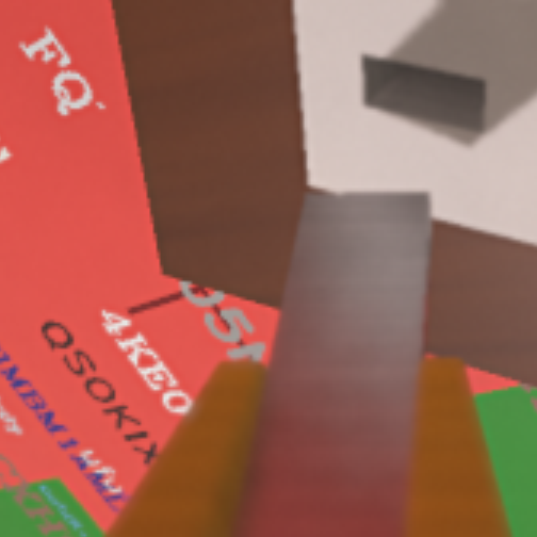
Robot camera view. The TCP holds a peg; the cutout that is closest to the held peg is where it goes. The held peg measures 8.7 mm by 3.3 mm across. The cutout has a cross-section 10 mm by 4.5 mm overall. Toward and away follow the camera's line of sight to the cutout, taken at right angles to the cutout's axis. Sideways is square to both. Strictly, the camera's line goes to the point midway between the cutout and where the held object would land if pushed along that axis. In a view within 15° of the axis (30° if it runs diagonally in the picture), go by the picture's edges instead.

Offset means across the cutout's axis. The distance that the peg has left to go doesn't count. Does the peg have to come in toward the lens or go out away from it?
in

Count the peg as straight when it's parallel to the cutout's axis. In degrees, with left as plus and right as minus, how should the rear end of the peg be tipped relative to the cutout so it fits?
+19°

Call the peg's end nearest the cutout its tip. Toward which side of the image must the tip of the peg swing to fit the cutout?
Right

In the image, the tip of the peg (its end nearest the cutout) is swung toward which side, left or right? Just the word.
left
